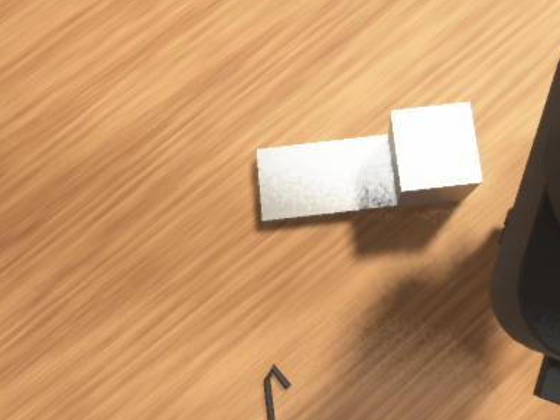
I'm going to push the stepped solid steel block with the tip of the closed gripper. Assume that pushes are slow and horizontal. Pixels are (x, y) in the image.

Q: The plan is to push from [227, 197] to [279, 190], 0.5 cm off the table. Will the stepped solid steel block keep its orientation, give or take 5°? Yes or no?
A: Yes
